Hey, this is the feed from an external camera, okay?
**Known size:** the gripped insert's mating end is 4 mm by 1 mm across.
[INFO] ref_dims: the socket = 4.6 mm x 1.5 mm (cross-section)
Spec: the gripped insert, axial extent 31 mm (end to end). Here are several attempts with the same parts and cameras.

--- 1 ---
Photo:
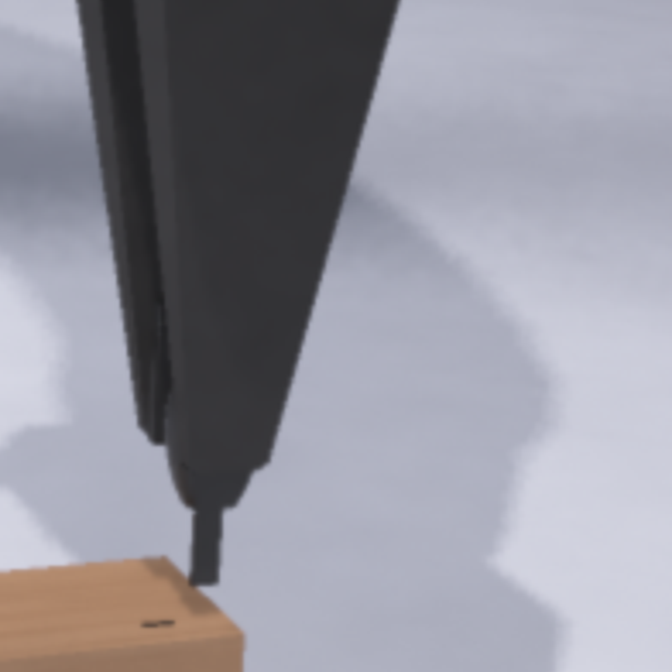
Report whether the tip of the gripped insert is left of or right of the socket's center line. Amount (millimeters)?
right, 5 mm
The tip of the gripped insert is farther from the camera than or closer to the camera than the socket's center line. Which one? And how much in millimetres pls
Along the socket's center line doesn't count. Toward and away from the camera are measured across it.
farther, 2 mm
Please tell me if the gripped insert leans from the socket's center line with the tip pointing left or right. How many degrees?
right, 0.1 degrees
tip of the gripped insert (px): x=203, y=585
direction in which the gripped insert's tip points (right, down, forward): [-0.08, 0.97, 0.24]
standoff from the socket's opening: 5 mm

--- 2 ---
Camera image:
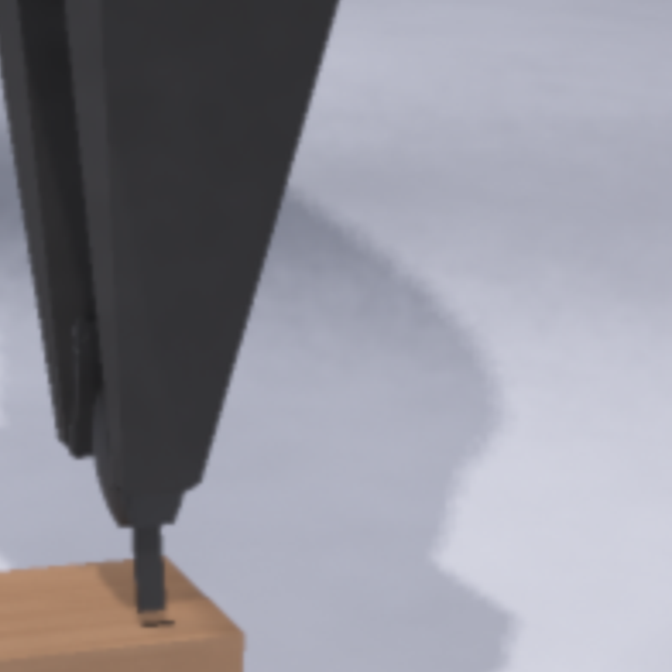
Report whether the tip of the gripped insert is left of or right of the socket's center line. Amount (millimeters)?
left, 1 mm
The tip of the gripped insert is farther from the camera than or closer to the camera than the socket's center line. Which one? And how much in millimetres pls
closer, 1 mm
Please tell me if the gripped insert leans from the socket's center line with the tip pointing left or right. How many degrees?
right, 7.1 degrees
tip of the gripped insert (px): x=151, y=611
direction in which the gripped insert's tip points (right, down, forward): [0.07, 1.00, -0.03]
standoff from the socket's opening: 2 mm

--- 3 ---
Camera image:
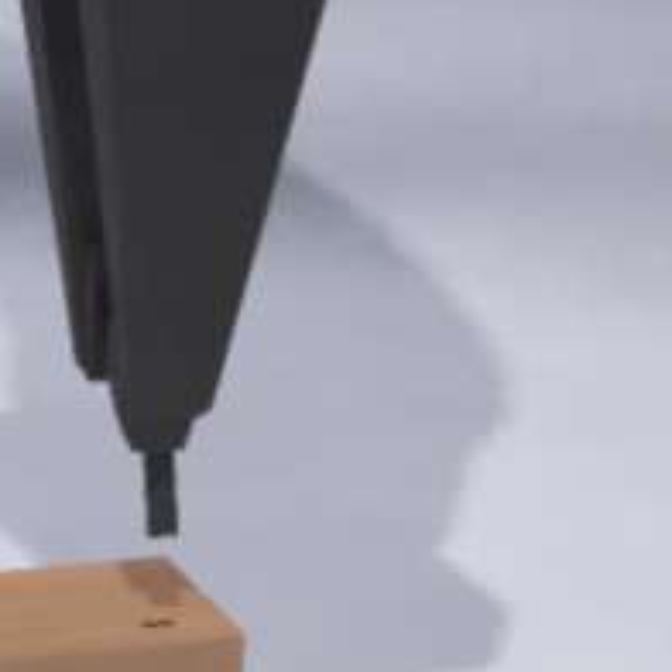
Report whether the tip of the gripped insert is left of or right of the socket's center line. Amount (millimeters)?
0 mm
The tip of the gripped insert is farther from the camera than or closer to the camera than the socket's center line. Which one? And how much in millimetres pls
0 mm
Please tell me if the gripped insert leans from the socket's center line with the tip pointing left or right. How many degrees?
right, 6.5 degrees
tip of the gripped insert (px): x=163, y=537
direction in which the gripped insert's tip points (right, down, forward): [0.05, 1.00, 0.00]
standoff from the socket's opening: 12 mm

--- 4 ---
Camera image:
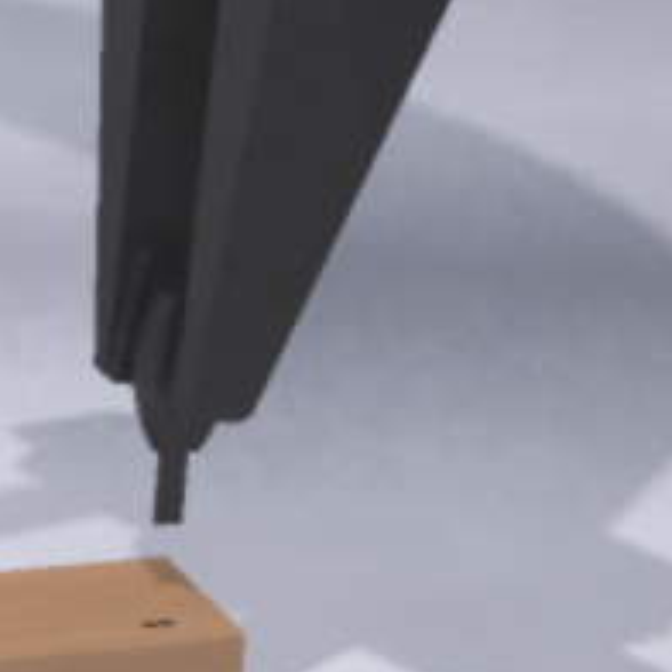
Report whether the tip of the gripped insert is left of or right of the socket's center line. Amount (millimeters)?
0 mm
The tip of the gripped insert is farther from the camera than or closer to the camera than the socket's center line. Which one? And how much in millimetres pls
farther, 8 mm
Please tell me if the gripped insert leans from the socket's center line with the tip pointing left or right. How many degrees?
left, 1.5 degrees
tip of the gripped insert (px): x=167, y=523
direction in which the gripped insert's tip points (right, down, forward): [-0.11, 0.94, 0.33]
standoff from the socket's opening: 10 mm

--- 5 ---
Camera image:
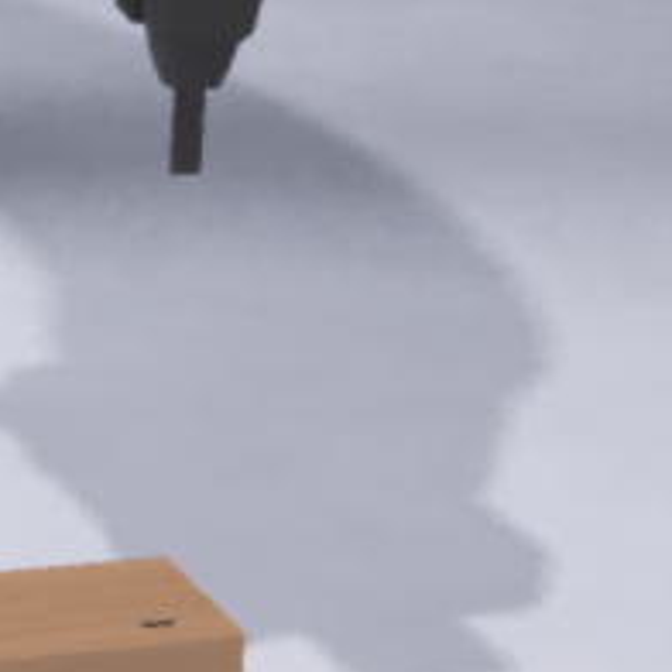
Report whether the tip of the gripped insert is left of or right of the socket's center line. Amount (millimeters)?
0 mm
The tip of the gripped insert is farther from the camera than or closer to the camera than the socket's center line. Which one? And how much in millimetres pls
0 mm
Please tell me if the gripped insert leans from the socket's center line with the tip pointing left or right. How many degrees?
0.0 degrees
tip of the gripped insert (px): x=184, y=173
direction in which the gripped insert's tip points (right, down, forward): [-0.08, 0.96, 0.28]
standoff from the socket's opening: 58 mm
